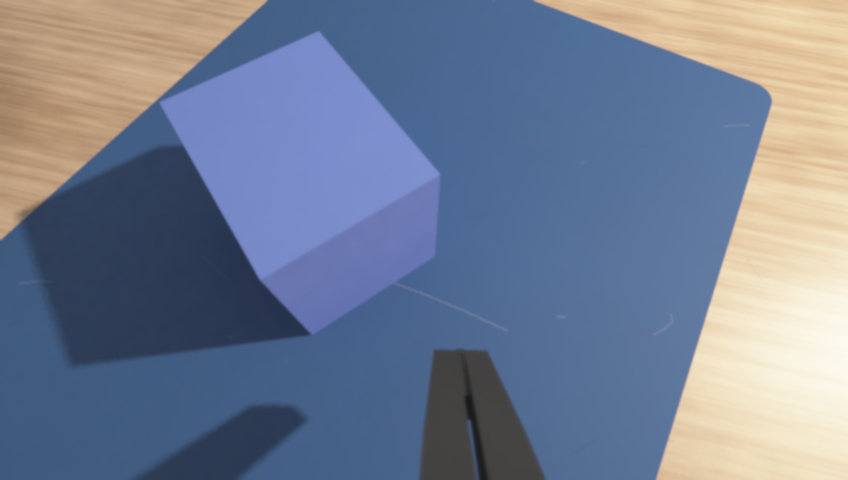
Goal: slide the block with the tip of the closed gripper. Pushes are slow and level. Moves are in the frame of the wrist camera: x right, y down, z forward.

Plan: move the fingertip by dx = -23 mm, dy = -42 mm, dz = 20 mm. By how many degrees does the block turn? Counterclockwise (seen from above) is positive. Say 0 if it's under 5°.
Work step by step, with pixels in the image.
The push goes from [459, 359] to [381, 208].
In the image, it goes mostly up.
The center of mass is at [315, 189]. Projected to the push's height, it's at [306, 167].
The push's line passes right of the center of mass.
Pushing up, right of the center of mass, turns it counterclockwise.
Answer: 6

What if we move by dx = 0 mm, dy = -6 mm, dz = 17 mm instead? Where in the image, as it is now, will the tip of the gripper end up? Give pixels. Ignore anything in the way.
[455, 326]
